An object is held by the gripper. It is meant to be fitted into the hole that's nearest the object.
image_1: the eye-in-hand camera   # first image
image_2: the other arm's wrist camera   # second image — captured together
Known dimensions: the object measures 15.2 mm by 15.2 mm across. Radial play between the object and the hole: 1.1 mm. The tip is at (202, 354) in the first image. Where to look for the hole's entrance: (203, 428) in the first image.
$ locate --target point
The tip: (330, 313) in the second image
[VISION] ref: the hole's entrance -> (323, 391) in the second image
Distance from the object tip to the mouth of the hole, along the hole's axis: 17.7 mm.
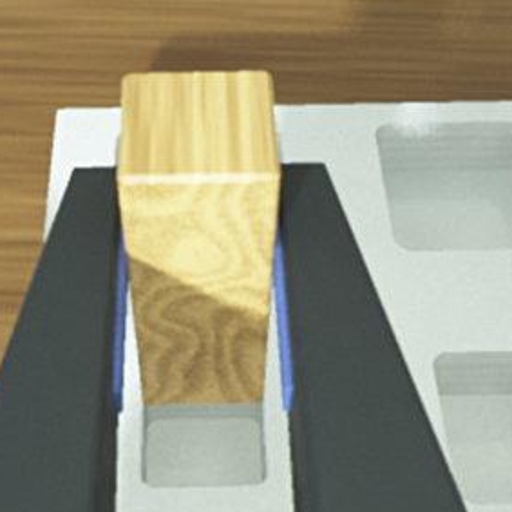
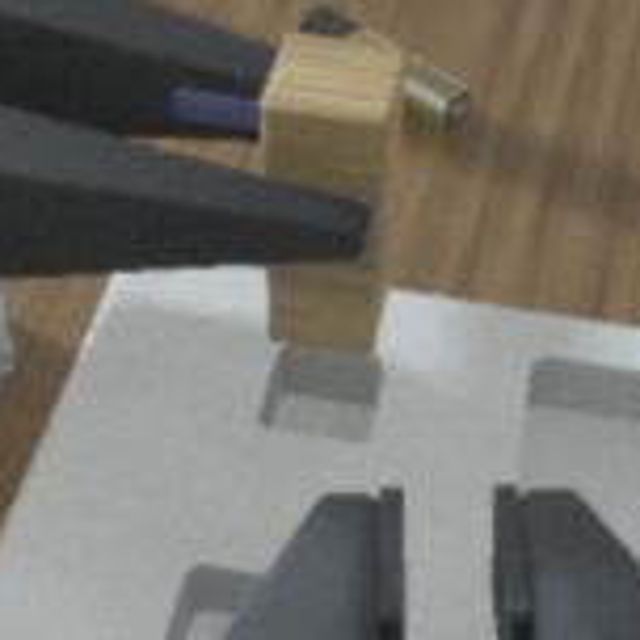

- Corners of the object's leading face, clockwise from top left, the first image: (147, 310), (254, 308), (260, 401), (145, 403)
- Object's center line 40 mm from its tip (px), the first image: (197, 130)
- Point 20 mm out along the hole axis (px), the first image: (201, 349)
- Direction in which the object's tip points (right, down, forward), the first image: [0.02, 0.63, 0.77]
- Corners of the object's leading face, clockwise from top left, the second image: (292, 271), (386, 286), (370, 356), (271, 341)
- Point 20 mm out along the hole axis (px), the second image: (325, 301)
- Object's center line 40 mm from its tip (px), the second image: (336, 83)
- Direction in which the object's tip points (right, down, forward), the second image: [-0.07, 0.65, 0.76]
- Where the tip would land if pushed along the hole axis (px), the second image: (328, 392)
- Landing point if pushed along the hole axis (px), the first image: (203, 423)
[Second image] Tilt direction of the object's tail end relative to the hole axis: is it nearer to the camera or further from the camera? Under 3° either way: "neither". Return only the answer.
neither
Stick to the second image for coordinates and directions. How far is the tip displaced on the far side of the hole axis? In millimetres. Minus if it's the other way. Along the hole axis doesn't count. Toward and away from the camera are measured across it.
0
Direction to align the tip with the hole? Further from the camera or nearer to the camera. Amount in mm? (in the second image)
0 mm
